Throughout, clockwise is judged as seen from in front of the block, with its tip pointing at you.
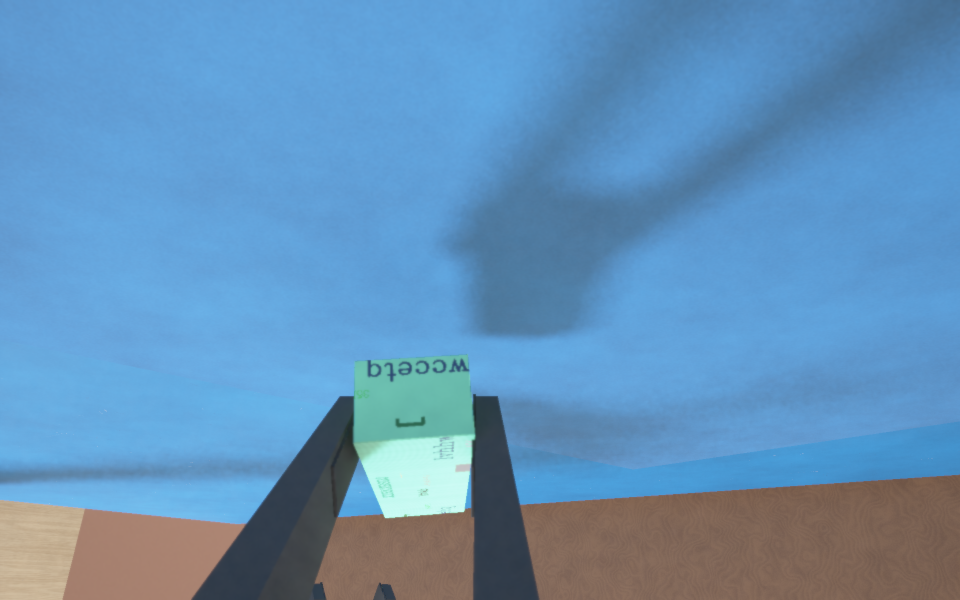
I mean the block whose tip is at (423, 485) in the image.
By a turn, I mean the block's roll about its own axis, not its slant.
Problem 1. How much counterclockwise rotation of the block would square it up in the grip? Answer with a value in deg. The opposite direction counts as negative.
5.0
